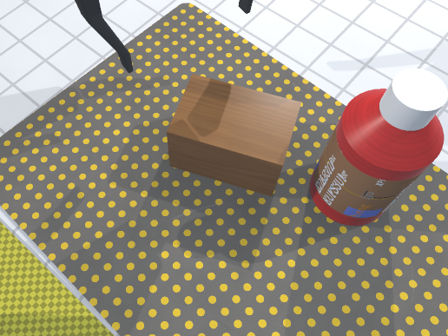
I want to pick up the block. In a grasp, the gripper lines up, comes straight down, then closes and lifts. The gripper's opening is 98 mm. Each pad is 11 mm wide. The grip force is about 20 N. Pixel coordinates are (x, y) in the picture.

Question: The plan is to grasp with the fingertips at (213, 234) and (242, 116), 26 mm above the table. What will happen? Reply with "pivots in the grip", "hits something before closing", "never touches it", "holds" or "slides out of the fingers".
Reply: hits something before closing
